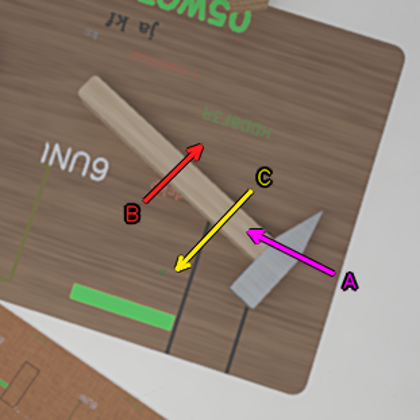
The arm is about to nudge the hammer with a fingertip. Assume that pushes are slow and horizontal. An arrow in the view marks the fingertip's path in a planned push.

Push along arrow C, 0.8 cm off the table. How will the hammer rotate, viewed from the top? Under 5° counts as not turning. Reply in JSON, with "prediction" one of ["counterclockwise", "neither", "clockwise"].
{"prediction": "counterclockwise"}
